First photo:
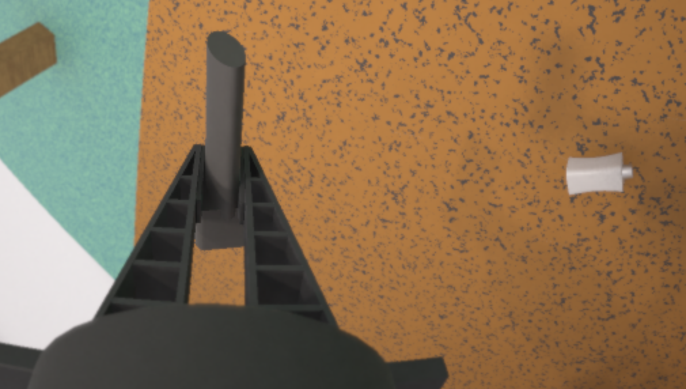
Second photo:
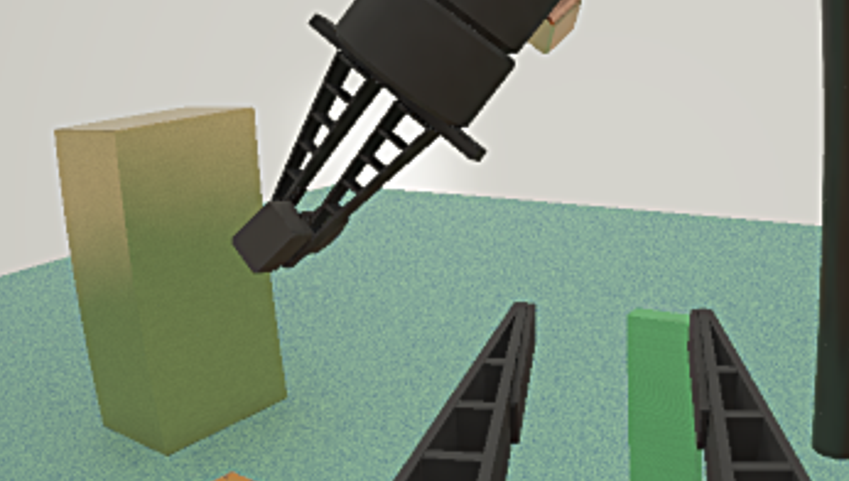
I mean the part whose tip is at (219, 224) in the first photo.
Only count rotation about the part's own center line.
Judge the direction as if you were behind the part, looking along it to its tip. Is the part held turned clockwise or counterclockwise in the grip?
Counterclockwise
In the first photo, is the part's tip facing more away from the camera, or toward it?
Away
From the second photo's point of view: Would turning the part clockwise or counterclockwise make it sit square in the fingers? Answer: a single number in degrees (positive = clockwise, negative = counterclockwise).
-11
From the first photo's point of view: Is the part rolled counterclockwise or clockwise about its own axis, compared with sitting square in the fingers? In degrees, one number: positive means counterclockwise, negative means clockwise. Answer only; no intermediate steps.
+11
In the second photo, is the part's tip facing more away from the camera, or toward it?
Toward
